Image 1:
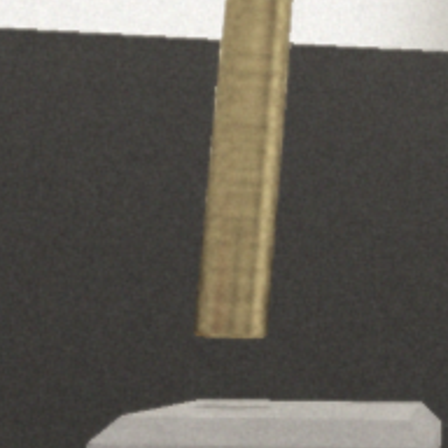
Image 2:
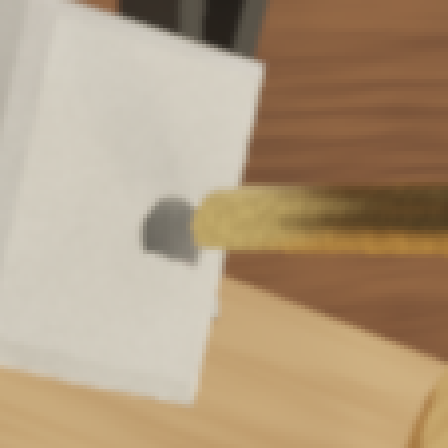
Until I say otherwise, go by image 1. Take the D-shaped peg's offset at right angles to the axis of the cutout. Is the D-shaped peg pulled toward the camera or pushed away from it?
pulled
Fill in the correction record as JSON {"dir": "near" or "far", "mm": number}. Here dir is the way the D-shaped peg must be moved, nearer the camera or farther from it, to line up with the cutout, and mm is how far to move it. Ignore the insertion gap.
{"dir": "far", "mm": 1.2}
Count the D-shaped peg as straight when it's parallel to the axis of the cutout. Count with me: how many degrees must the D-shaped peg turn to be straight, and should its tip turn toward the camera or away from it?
2 degrees, toward the camera.
